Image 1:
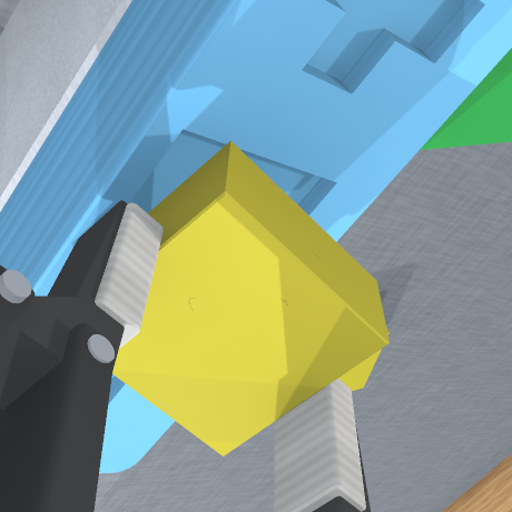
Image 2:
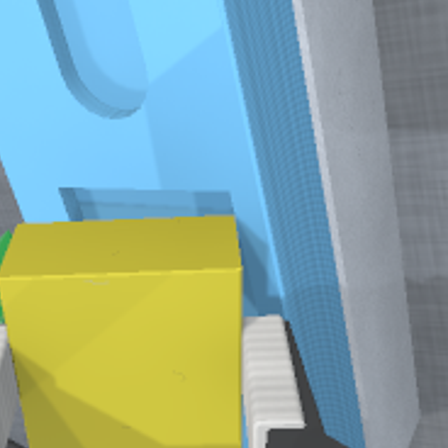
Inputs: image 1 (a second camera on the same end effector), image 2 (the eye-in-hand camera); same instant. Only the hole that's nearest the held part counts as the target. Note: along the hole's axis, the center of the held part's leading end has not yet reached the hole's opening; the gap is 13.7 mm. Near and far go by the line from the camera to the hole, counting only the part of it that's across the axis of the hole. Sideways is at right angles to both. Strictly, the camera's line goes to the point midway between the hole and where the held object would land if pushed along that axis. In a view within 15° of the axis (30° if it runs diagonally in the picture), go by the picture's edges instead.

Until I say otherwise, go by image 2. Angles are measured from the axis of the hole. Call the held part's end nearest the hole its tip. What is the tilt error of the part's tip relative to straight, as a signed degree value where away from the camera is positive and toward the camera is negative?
+23°
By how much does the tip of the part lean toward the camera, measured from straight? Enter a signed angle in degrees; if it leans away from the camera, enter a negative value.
-23°
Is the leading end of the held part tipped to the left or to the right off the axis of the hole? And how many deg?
20° left
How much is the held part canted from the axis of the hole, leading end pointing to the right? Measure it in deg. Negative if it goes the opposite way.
-20
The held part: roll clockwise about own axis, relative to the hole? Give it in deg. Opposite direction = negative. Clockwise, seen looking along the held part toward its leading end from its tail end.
11
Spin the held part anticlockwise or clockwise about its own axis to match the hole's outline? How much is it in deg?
11° anticlockwise
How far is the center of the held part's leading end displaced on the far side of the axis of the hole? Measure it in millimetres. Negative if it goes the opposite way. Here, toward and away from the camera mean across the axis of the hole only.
0.1
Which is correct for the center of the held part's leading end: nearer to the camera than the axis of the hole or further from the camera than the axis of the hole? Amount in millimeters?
0.1 mm further
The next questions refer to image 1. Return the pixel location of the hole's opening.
[207, 233]
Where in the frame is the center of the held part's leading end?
[229, 275]
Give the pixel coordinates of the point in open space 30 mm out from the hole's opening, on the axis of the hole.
[256, 329]
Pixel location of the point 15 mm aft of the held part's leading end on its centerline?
[226, 314]
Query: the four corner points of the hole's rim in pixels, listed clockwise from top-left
[182, 129], [337, 182], [226, 311], [69, 287]
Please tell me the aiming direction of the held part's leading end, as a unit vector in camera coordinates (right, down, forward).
[0.01, -0.50, 0.86]
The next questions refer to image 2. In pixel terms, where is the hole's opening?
[163, 276]
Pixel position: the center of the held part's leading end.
[133, 308]
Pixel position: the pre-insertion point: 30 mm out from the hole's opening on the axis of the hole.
[95, 351]
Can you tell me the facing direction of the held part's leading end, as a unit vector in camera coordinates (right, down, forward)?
[0.01, -0.50, 0.86]
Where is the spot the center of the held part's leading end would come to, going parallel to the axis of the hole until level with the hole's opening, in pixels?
[162, 276]
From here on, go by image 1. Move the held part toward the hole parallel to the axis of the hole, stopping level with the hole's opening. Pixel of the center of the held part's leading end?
[208, 233]
